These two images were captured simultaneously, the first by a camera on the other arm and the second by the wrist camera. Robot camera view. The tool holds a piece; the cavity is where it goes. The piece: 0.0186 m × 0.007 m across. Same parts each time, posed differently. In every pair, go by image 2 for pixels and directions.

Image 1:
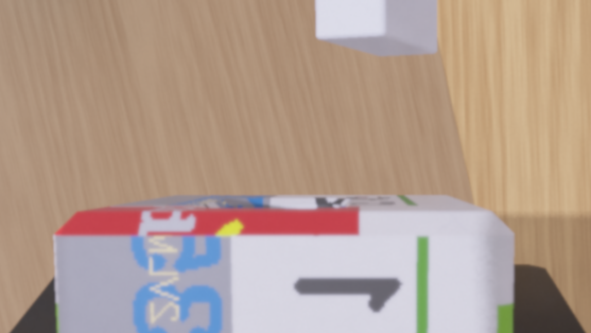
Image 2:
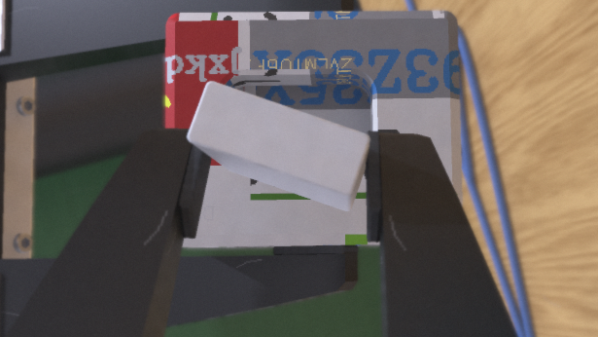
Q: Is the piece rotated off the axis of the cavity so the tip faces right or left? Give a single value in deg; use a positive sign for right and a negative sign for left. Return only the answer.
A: 1

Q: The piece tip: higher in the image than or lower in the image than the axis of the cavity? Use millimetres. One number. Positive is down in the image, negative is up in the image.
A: 10.4

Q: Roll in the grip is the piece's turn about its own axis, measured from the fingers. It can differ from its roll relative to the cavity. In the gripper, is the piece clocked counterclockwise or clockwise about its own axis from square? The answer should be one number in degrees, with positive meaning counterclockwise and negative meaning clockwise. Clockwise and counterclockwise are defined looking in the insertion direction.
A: -18

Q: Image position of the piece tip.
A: [296, 168]

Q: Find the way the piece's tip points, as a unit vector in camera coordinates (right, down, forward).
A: [0.00, 0.11, 0.99]

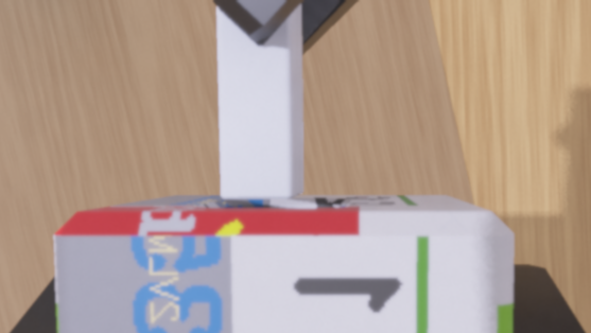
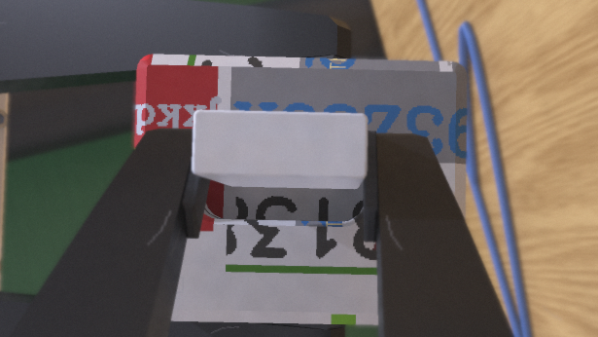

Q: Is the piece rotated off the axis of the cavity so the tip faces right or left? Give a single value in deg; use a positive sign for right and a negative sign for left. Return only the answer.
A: 0

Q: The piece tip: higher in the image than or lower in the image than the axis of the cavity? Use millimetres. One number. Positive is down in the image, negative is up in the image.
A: -1.6

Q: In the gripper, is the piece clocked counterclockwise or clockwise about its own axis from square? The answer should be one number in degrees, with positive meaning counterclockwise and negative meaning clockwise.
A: 0

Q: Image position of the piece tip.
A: [294, 163]

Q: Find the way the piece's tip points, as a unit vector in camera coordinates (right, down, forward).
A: [-0.02, 0.06, 1.00]

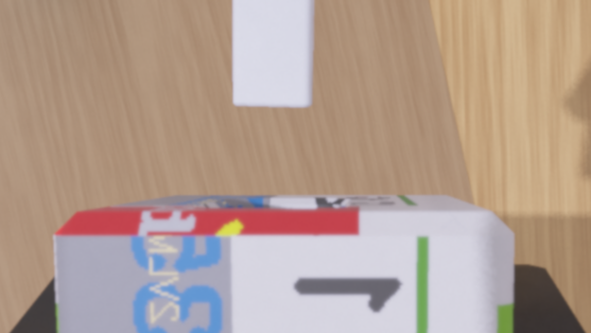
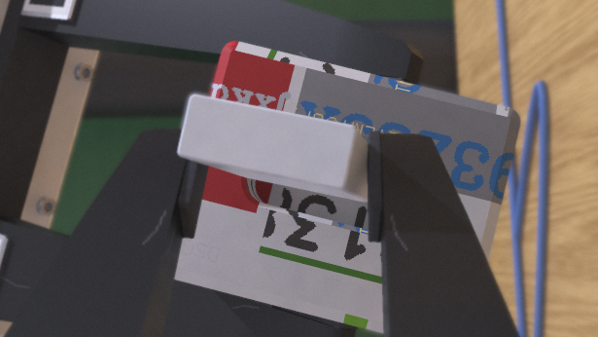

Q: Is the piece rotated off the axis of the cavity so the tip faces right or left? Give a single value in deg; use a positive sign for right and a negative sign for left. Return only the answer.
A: 4

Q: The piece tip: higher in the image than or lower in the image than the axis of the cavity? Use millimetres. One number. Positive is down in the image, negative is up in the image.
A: -0.6

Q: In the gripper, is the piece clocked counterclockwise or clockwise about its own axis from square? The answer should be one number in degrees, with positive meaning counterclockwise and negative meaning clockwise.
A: -11

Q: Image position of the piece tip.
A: [309, 165]

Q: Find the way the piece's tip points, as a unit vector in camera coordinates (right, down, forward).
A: [0.10, 0.08, 0.99]
